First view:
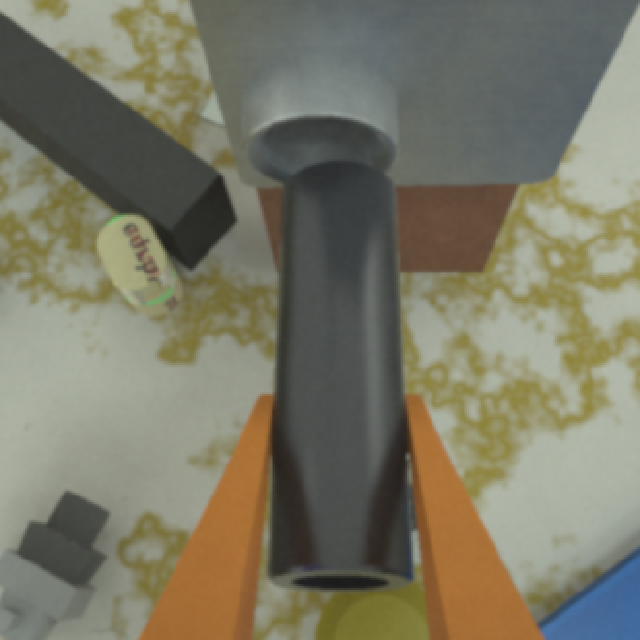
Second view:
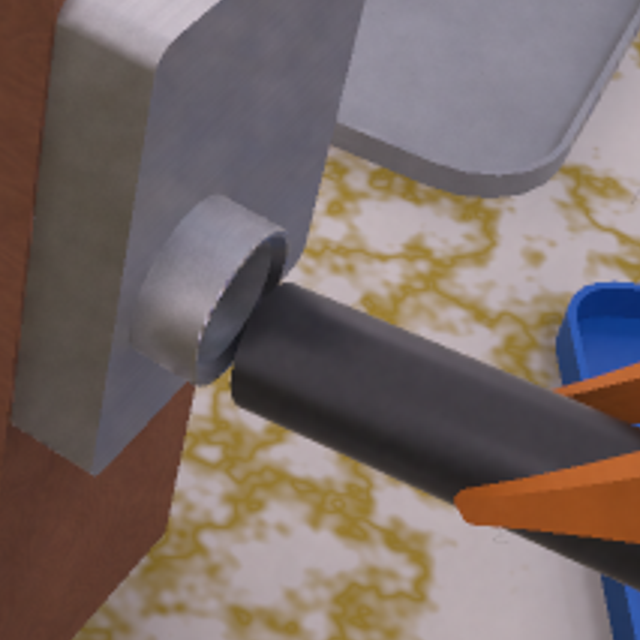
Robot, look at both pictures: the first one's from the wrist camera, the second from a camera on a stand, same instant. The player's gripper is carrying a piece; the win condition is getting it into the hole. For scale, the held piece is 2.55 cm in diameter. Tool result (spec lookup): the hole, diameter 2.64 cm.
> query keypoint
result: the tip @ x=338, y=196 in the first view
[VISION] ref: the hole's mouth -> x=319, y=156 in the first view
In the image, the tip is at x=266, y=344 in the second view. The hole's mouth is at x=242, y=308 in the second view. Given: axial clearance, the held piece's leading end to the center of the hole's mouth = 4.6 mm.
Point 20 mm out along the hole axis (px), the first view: x=319, y=242
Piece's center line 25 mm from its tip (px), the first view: x=339, y=295

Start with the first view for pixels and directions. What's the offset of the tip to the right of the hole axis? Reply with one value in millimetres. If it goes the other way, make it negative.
4.2

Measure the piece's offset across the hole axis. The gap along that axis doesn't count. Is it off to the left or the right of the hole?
right

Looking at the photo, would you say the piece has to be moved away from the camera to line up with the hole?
No

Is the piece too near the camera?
No
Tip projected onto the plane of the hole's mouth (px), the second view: x=245, y=333
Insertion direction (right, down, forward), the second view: [-0.80, -0.44, 0.41]

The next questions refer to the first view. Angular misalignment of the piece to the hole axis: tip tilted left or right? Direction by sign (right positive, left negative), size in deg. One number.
0
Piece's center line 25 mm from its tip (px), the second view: x=385, y=397
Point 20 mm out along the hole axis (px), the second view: x=336, y=362

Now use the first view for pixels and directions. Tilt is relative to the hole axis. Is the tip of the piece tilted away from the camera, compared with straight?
Yes

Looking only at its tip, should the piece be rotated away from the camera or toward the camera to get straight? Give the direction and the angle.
Toward the camera, 9°
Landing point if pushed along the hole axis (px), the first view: x=338, y=177

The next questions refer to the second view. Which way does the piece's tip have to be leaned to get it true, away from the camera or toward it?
Toward

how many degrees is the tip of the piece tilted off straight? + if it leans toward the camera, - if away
-6°
